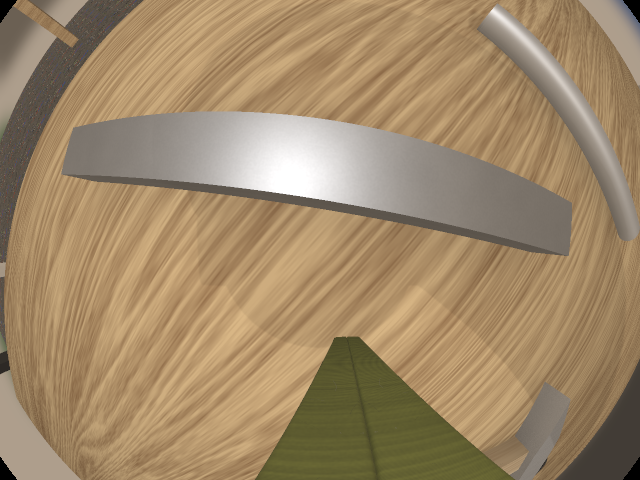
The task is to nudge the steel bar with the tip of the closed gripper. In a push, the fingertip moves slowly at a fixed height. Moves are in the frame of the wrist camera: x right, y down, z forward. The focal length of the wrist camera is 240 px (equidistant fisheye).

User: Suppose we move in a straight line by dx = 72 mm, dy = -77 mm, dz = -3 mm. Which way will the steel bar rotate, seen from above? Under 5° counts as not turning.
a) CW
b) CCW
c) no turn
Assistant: b
